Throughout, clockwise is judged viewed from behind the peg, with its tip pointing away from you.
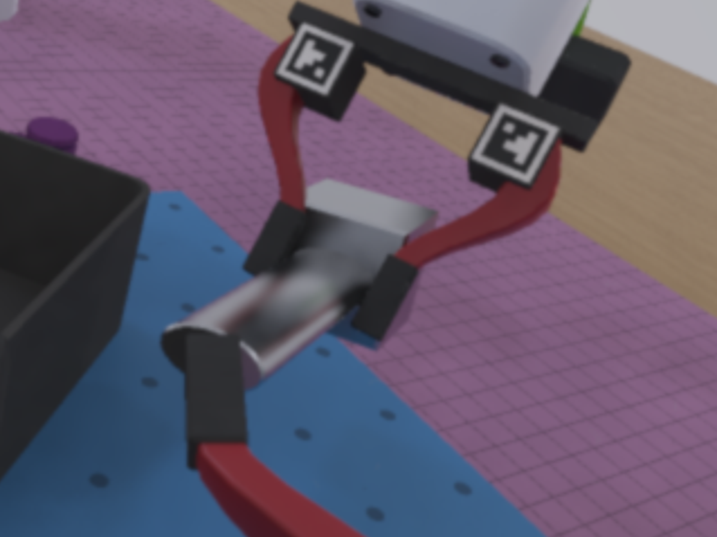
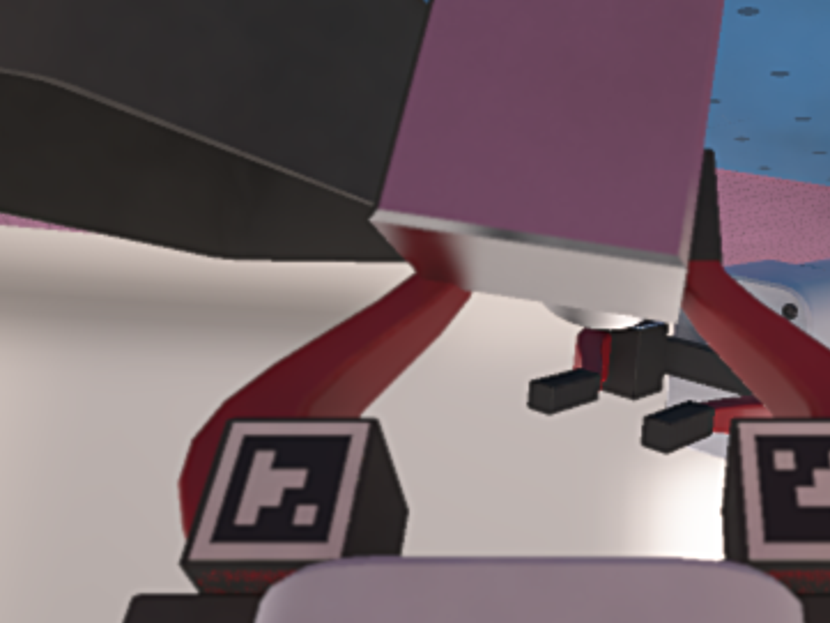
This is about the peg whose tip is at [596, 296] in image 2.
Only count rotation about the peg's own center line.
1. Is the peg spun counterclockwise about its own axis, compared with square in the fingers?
No
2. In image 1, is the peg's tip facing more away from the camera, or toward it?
Toward
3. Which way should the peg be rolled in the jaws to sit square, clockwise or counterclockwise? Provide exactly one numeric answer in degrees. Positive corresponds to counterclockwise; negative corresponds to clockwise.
9
